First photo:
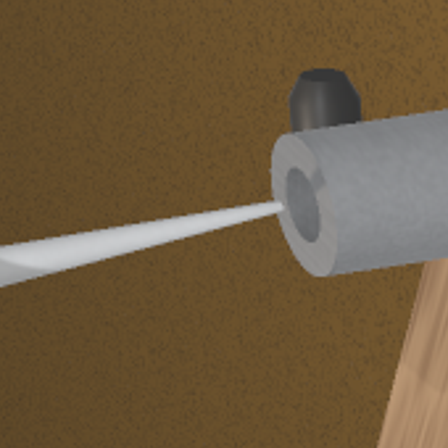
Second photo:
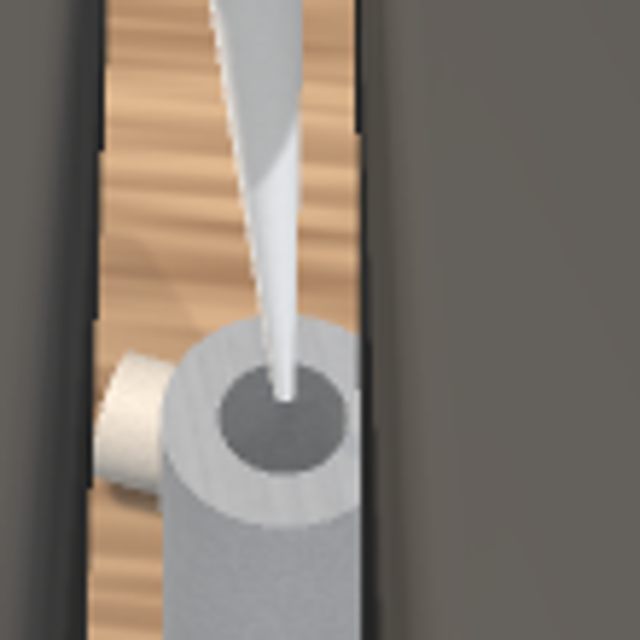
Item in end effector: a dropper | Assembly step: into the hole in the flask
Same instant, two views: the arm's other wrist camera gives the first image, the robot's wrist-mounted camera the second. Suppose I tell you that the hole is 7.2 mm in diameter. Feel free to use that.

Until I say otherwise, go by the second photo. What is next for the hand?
Tilt the dropper's back end 3 degrees to the right, pivoting on its tip. Then push it straight in.
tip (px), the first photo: x=280, y=205
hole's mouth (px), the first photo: x=302, y=204
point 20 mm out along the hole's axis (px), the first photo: x=98, y=235
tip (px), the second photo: x=283, y=393
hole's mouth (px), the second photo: x=283, y=417
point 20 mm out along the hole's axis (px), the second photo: x=290, y=208
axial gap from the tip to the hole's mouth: 2.0 mm
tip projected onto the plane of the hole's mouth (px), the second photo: x=283, y=413
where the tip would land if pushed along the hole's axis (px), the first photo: x=301, y=202
